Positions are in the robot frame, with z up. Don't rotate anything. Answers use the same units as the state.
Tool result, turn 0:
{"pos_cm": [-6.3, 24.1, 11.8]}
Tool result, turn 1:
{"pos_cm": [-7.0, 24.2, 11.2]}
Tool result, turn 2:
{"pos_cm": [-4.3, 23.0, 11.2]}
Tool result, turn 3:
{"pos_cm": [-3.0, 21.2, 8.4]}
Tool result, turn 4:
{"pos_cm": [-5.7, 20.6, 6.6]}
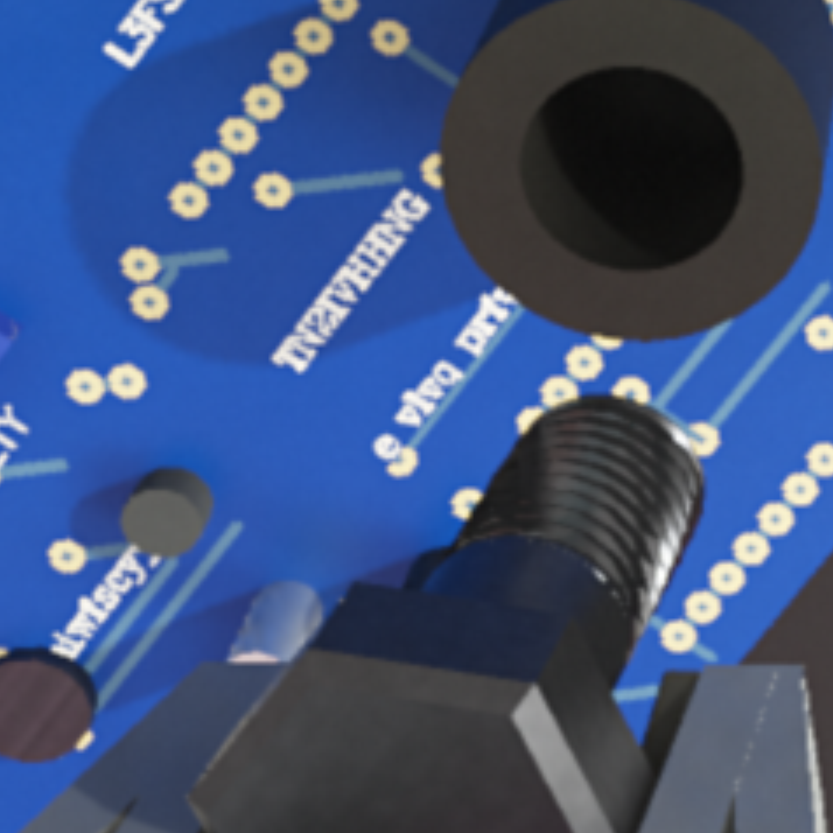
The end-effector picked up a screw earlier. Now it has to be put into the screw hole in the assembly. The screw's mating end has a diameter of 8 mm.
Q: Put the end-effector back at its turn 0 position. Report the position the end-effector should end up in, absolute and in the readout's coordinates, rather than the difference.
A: [-6.3, 24.1, 11.8]
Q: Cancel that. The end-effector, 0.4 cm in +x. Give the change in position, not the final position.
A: [0.4, 0.0, 0.0]
